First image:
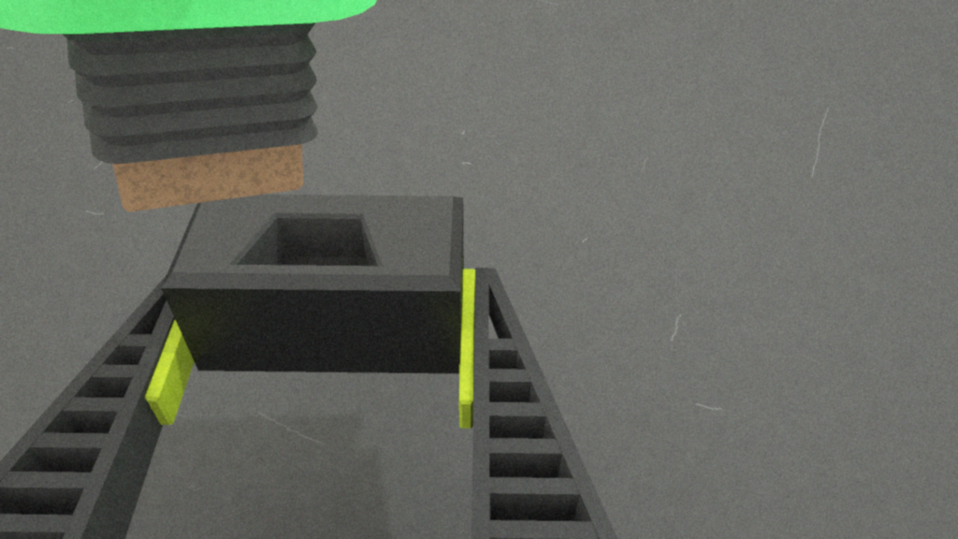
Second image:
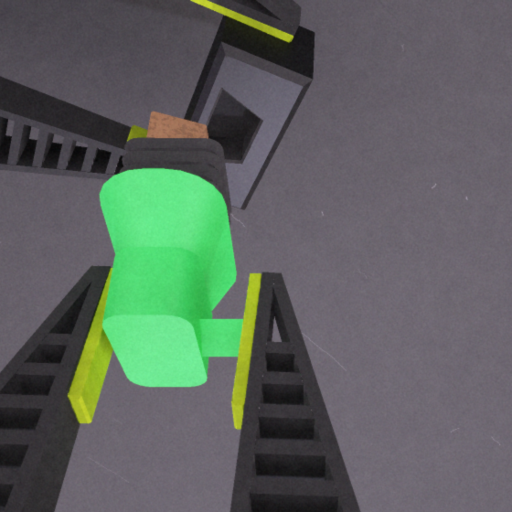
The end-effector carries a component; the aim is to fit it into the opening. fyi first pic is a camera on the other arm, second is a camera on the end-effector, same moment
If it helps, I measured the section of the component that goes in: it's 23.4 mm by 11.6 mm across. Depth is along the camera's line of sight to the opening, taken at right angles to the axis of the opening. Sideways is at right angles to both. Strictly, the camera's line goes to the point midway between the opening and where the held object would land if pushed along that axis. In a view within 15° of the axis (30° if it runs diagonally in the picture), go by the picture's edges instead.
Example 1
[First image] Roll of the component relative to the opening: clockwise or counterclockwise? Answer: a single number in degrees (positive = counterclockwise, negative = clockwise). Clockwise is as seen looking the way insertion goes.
23.9
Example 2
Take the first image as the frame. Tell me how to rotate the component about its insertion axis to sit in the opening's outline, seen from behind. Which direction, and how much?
Clockwise, 23.9 degrees
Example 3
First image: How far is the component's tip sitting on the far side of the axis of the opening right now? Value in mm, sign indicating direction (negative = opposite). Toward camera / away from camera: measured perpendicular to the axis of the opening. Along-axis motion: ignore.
-7.4
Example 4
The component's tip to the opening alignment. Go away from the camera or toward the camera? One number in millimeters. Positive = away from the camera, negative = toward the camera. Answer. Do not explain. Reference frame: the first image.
7.4
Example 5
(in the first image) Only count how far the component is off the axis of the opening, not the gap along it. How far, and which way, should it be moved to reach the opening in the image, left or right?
12.5 mm right
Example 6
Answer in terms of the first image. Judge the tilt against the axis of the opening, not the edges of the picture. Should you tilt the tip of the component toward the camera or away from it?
away
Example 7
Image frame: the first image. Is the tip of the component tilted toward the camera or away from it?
toward
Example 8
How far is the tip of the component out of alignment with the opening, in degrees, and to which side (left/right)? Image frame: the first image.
8.1 degrees, left
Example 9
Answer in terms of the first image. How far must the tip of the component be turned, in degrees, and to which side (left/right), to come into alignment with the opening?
8.1 degrees, right
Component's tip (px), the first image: [211, 178]
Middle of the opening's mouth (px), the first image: [312, 238]
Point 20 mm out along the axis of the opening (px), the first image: [292, 143]
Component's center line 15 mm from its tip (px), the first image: [197, 80]
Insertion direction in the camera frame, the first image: [0.00, 0.69, 0.72]
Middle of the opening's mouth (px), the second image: [229, 134]
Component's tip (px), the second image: [185, 147]
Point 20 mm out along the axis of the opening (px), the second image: [221, 183]
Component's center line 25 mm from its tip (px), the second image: [174, 233]
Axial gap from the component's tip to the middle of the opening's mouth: 22.1 mm
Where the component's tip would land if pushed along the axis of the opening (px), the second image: [198, 92]
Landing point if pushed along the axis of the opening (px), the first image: [246, 285]
